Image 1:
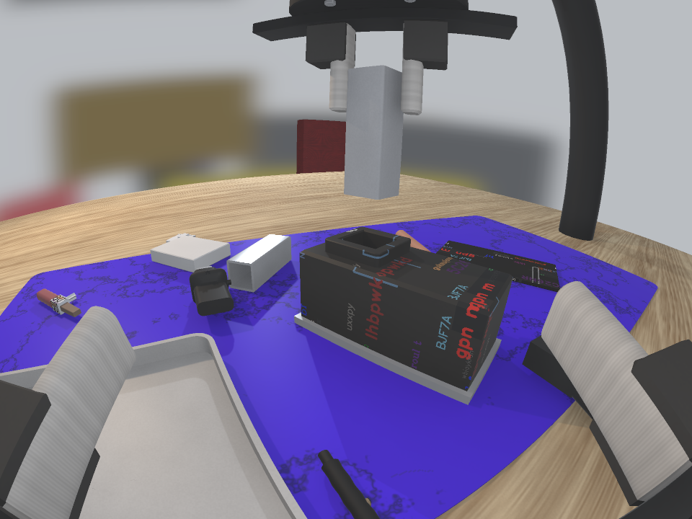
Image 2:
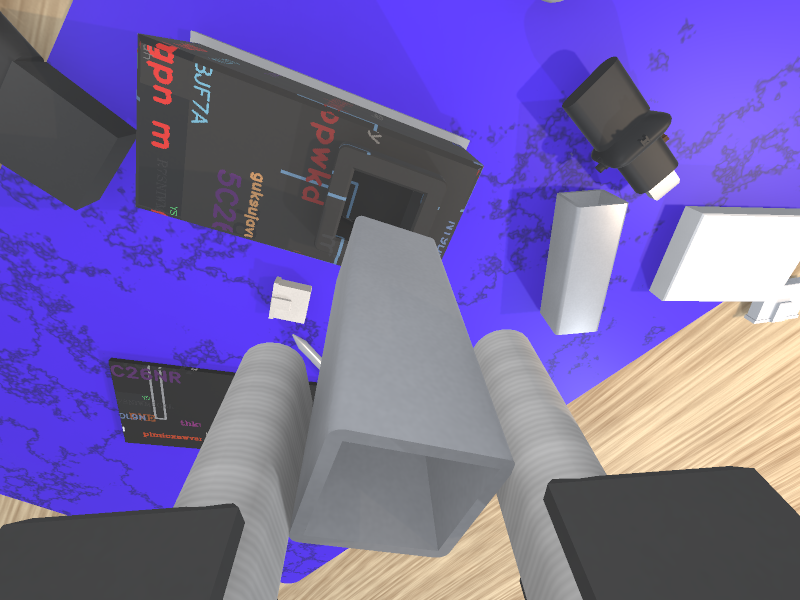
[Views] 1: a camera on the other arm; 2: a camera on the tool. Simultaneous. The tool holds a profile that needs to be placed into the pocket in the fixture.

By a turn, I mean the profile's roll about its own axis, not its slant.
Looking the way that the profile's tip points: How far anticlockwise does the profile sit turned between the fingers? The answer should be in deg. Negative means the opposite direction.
-21

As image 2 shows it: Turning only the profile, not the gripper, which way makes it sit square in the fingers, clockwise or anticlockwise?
Anticlockwise

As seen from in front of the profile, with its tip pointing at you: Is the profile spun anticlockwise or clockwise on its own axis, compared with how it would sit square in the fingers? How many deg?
Anticlockwise, 21 degrees
